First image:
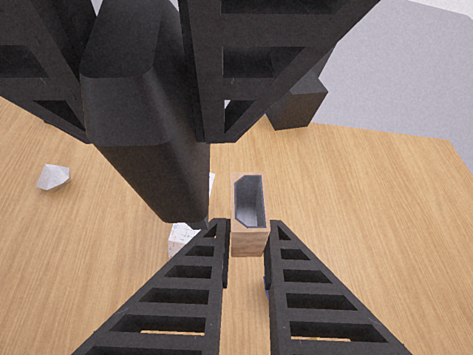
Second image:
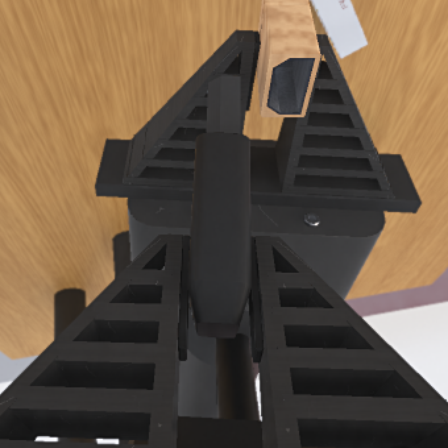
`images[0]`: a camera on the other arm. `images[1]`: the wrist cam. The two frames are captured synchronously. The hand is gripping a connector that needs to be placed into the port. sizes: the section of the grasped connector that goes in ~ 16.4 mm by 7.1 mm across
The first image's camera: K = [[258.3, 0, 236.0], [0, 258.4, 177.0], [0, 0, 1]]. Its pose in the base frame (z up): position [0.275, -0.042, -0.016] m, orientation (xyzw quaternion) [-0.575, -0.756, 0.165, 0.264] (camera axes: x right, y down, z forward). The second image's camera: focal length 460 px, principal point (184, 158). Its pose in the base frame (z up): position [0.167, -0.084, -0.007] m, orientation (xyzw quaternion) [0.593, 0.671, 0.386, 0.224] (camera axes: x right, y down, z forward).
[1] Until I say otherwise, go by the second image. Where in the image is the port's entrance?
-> (288, 88)
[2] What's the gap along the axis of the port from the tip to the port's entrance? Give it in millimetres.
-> 1.7 mm
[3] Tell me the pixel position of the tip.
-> (222, 97)
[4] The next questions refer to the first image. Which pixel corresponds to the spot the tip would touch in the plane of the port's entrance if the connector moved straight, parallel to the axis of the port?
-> (197, 205)
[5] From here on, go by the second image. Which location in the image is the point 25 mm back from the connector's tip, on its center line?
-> (220, 192)
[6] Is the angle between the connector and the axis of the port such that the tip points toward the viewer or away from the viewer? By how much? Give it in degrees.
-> 7° toward
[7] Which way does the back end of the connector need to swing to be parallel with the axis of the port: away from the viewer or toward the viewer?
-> toward
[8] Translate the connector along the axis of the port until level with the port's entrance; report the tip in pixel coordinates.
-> (222, 92)
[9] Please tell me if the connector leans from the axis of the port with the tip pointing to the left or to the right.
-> right
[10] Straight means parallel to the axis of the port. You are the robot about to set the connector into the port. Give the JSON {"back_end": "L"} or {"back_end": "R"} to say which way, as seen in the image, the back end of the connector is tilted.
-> {"back_end": "L"}
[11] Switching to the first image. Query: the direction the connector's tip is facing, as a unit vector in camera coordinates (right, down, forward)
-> [0.01, 0.45, 0.89]
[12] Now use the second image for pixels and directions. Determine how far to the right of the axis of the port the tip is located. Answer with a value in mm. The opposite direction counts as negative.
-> -15.4
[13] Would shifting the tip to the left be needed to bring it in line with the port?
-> no
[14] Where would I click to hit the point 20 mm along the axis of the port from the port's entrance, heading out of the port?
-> (298, 155)
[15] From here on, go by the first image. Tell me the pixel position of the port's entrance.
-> (249, 199)
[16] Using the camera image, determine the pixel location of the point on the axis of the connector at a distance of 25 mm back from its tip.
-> (179, 158)
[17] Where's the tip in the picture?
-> (197, 202)
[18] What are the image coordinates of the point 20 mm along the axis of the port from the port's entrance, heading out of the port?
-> (253, 158)
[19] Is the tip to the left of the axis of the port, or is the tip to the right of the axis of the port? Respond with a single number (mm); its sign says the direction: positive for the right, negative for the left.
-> -15.4
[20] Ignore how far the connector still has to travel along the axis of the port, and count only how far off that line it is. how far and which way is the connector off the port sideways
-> 15.4 mm left
